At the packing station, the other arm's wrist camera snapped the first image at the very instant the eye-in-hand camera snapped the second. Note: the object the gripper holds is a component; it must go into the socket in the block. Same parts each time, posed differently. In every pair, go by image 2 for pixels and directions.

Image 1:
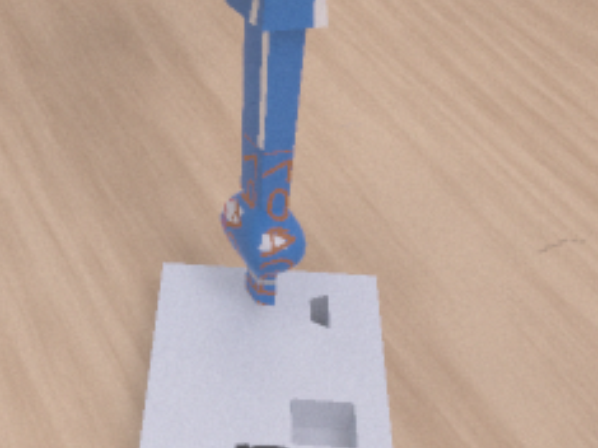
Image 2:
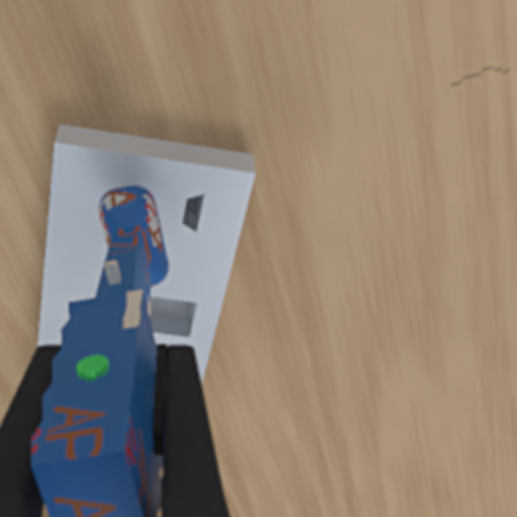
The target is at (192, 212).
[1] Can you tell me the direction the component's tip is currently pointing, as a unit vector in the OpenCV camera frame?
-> [-0.01, -0.44, 0.90]

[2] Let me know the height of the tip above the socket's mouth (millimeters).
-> 2.5

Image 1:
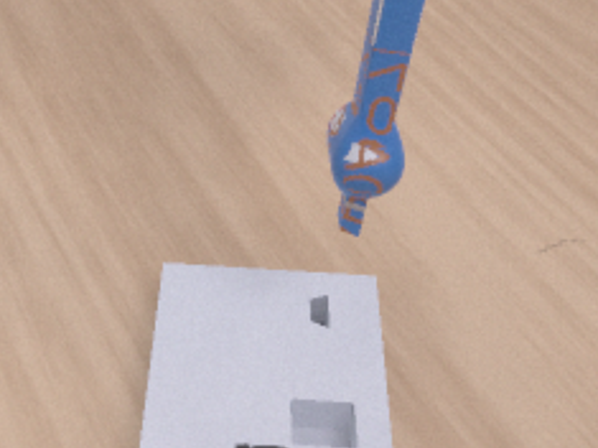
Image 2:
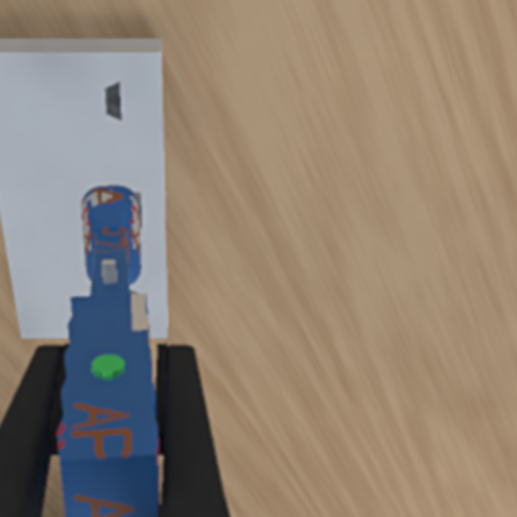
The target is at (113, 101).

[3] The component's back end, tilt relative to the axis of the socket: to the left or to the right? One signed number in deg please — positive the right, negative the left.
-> 3

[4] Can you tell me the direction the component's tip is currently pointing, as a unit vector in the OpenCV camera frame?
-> [-0.09, -0.44, 0.89]

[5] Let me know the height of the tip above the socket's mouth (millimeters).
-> 26.8

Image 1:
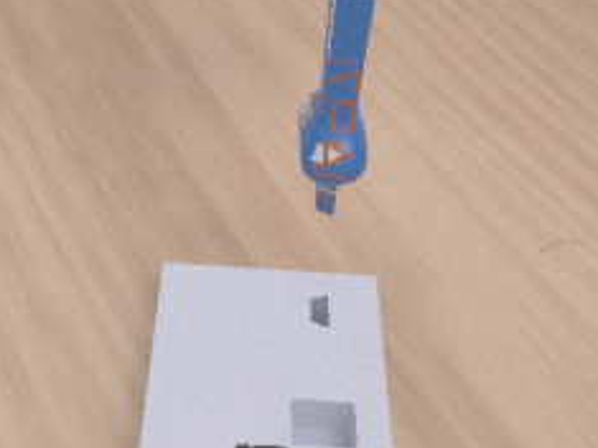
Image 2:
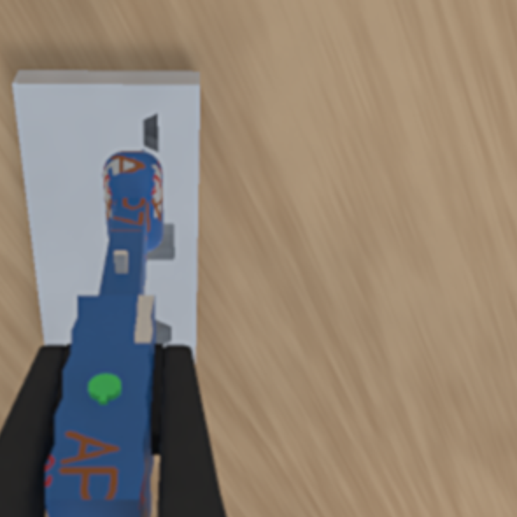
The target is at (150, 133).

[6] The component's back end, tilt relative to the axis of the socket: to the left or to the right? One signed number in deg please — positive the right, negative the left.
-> 0

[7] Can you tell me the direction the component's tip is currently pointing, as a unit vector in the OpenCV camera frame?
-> [0.00, -0.59, 0.81]

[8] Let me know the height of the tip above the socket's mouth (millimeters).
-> 21.6

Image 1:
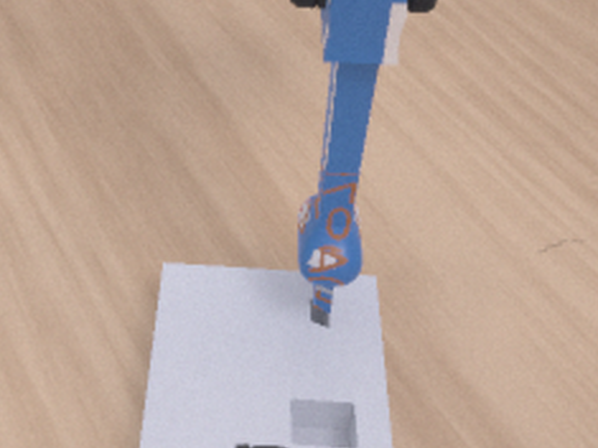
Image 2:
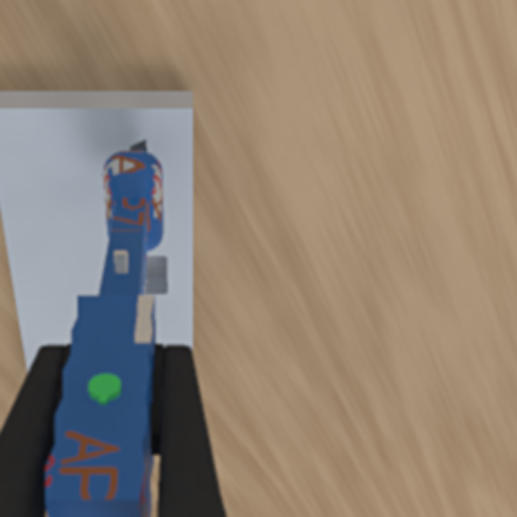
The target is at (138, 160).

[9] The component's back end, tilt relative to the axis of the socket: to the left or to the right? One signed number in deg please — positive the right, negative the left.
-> 0

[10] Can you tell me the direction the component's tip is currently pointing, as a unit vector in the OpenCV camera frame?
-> [0.00, -0.59, 0.81]

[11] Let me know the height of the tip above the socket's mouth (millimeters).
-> 3.0

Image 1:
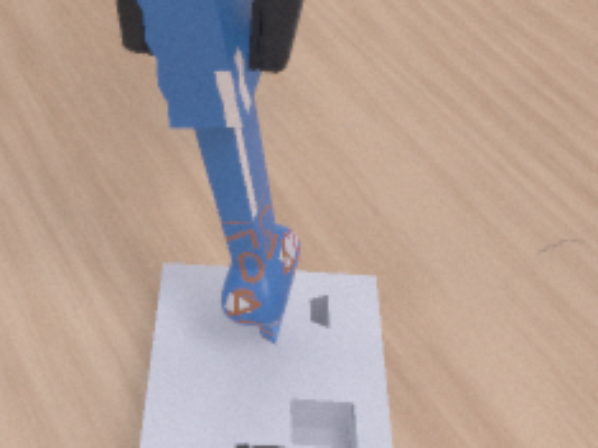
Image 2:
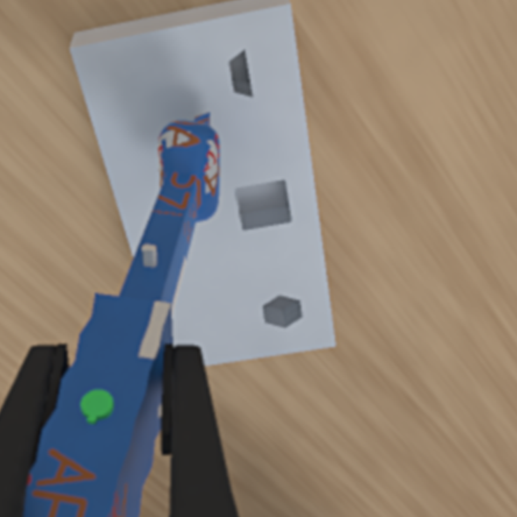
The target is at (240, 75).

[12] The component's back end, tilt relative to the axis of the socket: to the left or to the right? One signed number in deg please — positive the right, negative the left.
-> -12

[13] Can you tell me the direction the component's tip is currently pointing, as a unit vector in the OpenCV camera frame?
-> [0.20, -0.70, 0.68]

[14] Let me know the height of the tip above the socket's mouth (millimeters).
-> 2.5
